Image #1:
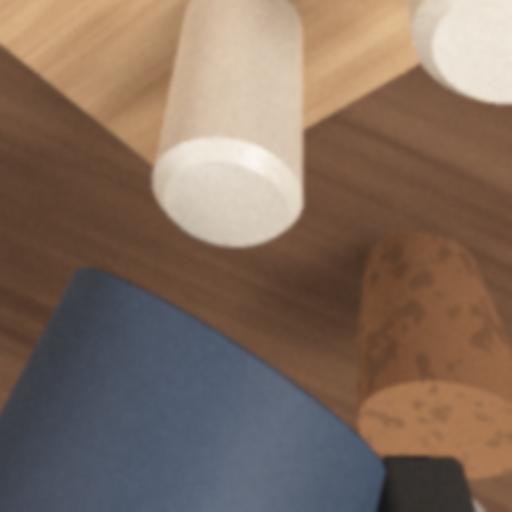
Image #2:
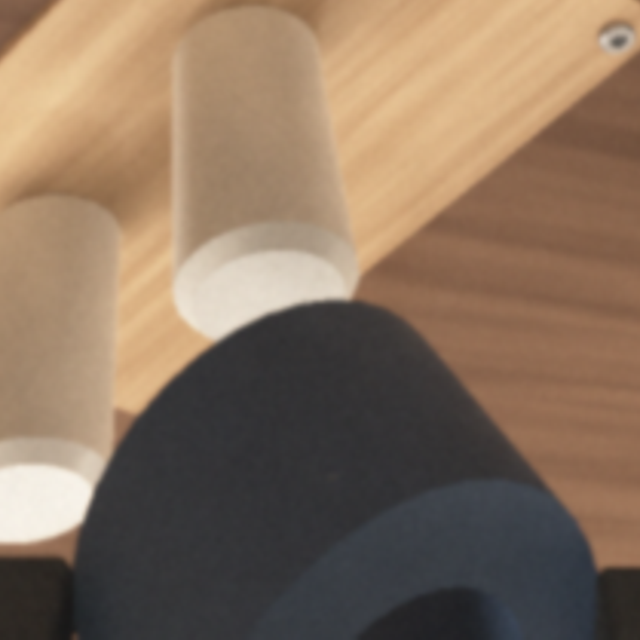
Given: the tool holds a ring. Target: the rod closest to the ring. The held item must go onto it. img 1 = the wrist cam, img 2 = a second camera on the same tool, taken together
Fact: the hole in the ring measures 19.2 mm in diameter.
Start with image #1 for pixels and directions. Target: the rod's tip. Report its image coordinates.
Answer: (224, 205)
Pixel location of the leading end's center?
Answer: (218, 364)
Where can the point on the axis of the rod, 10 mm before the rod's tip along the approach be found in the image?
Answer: (216, 291)
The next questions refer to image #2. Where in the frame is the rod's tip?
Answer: (269, 301)
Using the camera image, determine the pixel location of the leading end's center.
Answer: (277, 500)
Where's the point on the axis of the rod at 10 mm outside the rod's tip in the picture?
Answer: (280, 416)
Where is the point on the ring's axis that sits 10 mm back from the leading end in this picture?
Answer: (336, 616)
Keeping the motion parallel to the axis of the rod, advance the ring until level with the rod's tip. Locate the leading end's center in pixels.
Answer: (259, 297)
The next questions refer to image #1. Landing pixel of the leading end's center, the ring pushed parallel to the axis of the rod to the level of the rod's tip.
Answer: (232, 210)
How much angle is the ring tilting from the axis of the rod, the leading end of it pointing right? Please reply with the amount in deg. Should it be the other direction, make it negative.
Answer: 19
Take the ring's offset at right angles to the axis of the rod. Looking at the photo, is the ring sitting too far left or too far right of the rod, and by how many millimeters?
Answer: Too far right, 0.9 mm
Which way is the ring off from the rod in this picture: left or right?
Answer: right
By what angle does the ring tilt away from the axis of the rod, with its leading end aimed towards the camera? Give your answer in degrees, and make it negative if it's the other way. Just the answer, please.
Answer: 20
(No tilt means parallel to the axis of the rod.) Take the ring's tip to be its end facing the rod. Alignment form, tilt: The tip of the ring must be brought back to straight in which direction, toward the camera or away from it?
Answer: The tip must be brought back 20° away from the camera.
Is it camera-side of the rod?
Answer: No.
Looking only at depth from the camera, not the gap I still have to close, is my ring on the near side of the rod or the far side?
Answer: It's on the far side.
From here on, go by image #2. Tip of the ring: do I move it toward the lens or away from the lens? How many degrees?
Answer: Toward the lens, 19°
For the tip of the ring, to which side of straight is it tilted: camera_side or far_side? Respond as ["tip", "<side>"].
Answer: ["tip", "far_side"]
